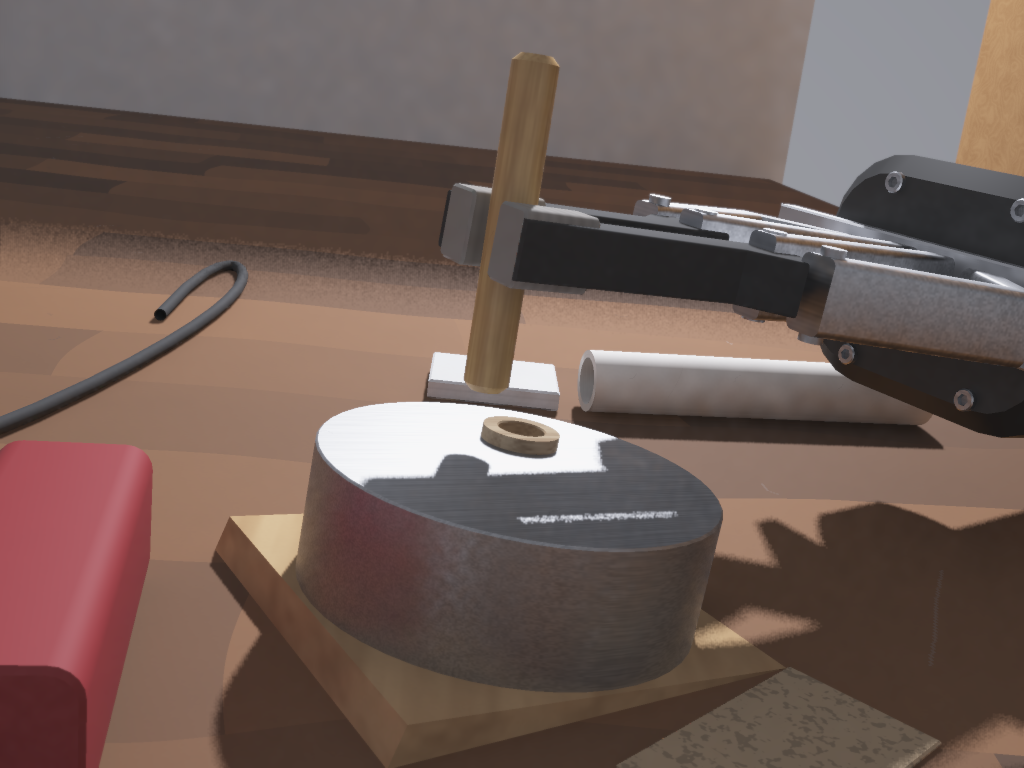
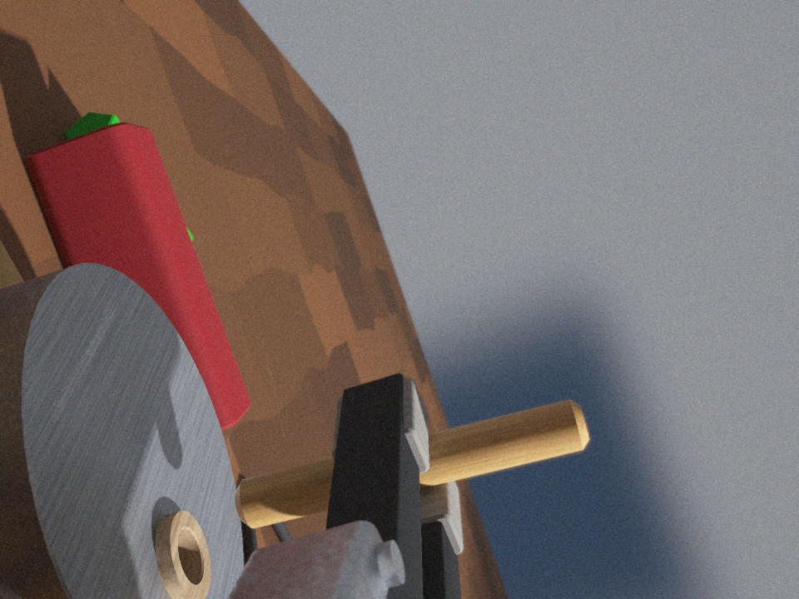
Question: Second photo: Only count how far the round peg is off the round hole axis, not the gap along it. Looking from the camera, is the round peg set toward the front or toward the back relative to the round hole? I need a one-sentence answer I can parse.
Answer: It is set toward the back.

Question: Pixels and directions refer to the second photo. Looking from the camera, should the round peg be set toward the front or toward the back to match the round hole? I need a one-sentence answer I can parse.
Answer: It should be set toward the front.

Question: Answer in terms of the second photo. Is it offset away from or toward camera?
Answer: Away

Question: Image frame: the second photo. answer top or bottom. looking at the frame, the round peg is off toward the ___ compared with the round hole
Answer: top

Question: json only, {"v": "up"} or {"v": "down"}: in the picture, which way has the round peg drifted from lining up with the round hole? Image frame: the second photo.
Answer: {"v": "up"}

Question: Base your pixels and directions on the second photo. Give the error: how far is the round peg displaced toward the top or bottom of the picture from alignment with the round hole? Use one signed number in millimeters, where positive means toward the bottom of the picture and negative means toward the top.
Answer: -5.5 mm

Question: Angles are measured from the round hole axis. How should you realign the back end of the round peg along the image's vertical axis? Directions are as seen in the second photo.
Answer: Tilt it up

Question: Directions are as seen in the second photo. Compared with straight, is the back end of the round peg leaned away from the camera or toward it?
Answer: Away from the camera

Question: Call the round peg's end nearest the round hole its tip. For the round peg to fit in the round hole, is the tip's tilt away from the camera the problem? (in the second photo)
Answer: No
